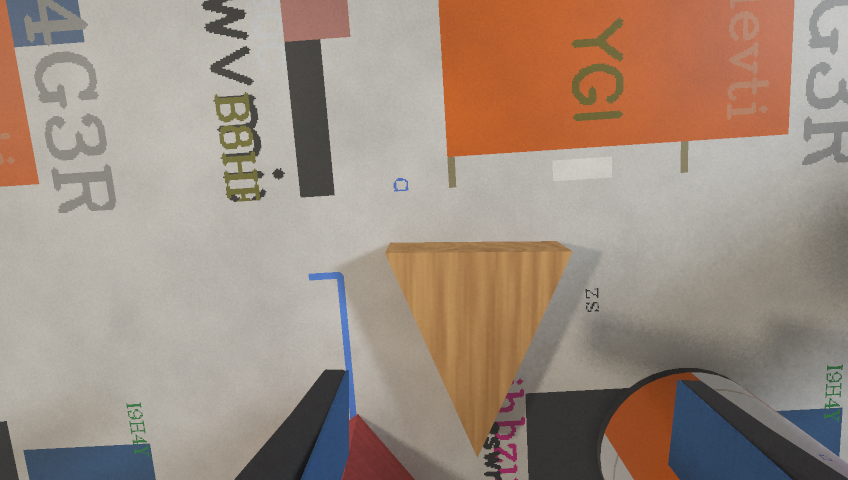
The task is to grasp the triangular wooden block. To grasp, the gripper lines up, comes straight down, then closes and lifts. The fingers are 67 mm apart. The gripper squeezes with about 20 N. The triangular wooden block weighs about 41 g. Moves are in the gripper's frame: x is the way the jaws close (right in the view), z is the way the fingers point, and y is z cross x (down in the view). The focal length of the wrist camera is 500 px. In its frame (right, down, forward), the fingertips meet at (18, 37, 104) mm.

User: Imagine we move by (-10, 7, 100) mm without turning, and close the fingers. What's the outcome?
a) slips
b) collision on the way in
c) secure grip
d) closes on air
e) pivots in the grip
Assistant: b

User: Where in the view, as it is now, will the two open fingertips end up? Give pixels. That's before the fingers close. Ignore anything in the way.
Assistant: (364, 305) and (529, 310)

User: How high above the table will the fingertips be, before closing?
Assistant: 9 mm

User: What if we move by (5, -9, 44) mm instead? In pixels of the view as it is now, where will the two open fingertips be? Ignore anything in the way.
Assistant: (389, 309) and (620, 316)

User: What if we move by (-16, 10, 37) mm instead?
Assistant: (315, 378) and (552, 386)

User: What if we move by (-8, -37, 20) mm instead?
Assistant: (331, 222) and (615, 230)
